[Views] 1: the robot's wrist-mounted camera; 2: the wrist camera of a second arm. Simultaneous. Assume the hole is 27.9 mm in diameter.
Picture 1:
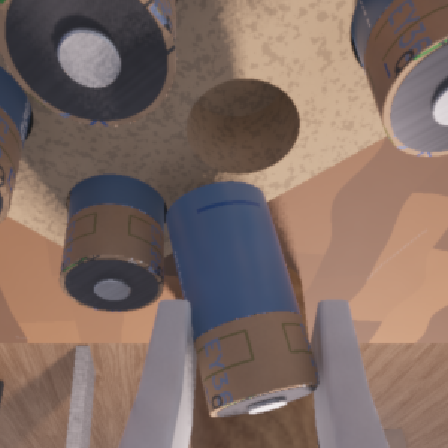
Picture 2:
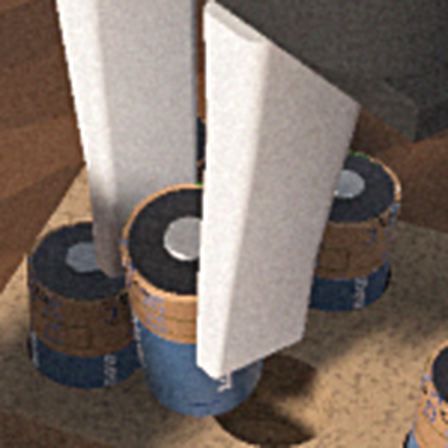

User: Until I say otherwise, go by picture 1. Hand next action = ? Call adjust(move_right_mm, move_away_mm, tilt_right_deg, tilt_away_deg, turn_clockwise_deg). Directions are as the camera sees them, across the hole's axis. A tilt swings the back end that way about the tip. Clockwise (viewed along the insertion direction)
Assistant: adjust(8.7, -13.3, -9, -13, 0)
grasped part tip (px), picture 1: (216, 210)
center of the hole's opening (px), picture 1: (243, 130)
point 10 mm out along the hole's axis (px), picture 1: (246, 159)
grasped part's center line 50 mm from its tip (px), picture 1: (266, 402)
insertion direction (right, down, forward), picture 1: [-0.09, -0.85, 0.51]
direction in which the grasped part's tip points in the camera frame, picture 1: [-0.25, -0.92, 0.30]
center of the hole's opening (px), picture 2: (271, 399)
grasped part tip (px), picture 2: (201, 362)
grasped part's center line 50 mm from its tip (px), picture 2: (189, 240)
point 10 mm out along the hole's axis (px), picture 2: (274, 369)
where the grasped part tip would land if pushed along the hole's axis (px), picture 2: (199, 401)
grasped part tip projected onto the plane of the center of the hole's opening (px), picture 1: (213, 174)

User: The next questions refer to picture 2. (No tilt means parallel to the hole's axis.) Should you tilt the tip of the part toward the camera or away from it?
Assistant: toward

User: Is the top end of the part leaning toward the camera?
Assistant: Yes
